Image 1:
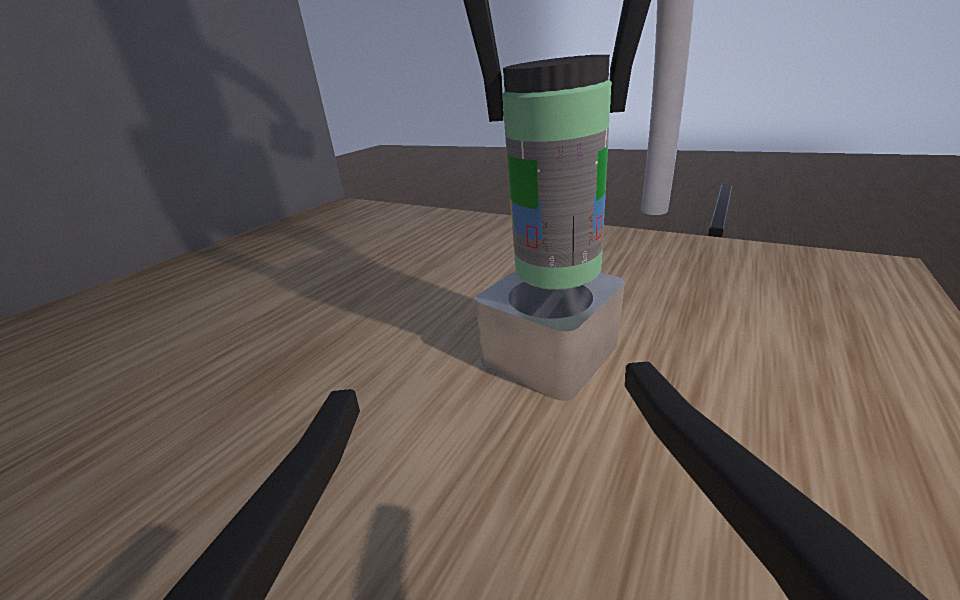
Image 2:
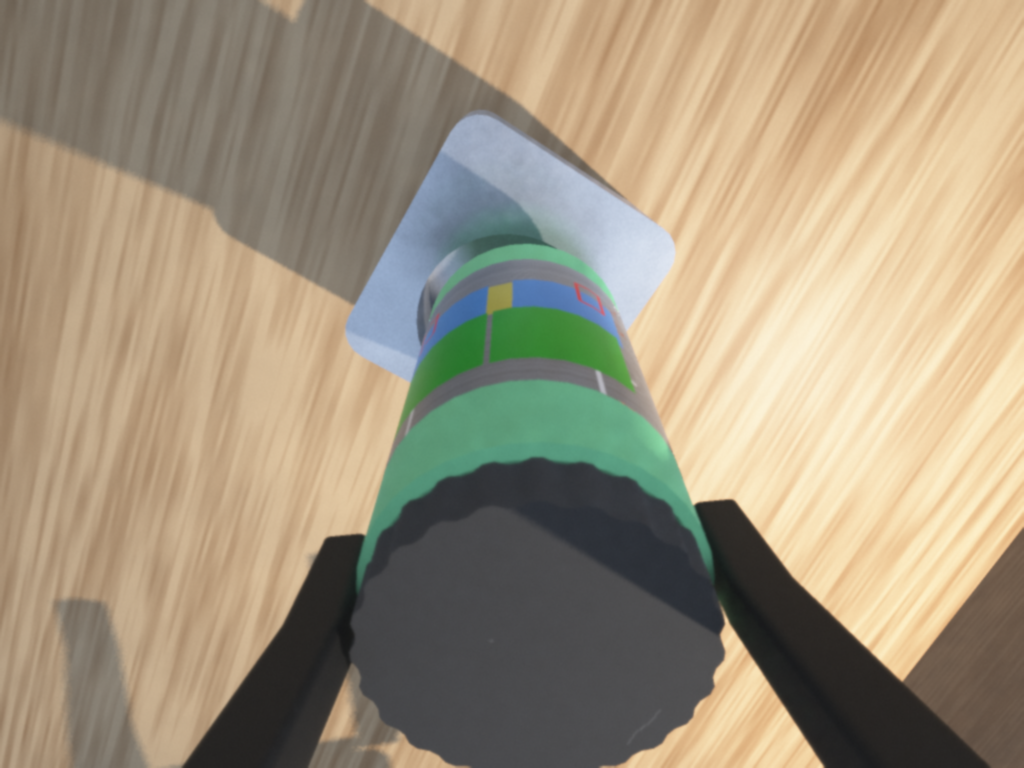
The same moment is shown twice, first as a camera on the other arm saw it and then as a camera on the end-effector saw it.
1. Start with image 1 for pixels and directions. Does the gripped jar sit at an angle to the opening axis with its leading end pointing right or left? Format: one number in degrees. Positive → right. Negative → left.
2
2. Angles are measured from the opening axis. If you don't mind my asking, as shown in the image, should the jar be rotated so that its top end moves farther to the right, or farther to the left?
Its top end should move 2° farther to the right.
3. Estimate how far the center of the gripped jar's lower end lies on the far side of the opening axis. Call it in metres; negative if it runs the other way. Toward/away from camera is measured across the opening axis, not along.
0.0028
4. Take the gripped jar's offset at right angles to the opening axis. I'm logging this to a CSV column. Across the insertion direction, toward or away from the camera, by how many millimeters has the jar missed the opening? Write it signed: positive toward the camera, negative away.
-2.8
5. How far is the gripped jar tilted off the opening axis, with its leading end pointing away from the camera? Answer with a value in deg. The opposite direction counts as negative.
4
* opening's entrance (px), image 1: (550, 296)
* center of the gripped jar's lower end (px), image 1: (557, 268)
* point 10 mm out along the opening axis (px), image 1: (550, 284)
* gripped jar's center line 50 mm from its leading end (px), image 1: (556, 206)
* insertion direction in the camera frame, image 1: [0.07, 0.87, 0.49]
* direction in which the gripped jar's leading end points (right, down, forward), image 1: [0.11, 0.84, 0.54]
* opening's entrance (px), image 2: (506, 324)
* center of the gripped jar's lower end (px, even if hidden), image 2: (524, 336)
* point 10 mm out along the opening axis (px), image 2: (507, 332)
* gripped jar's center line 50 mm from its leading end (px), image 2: (527, 405)
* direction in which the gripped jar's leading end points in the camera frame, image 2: [0.00, -0.44, 0.90]
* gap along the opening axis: 0.0224 m
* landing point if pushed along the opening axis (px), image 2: (521, 316)
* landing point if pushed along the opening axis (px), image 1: (557, 294)
